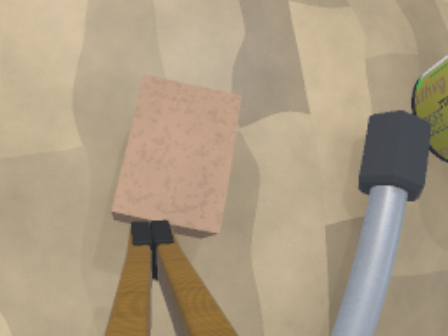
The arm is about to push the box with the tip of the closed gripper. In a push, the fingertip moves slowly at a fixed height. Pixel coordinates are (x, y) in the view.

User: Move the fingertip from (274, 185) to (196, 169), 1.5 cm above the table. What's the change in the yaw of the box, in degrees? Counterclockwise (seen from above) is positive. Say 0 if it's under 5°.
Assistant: 0
